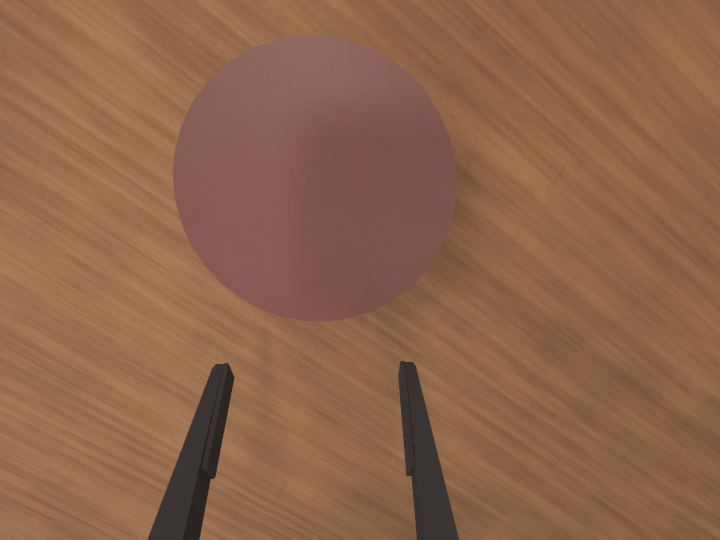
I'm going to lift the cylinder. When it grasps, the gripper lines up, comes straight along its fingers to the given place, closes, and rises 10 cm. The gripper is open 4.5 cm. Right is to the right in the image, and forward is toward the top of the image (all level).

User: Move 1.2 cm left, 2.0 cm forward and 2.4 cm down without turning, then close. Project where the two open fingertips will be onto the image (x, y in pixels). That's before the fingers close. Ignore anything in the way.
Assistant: (207, 270) and (354, 270)

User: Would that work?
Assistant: No.
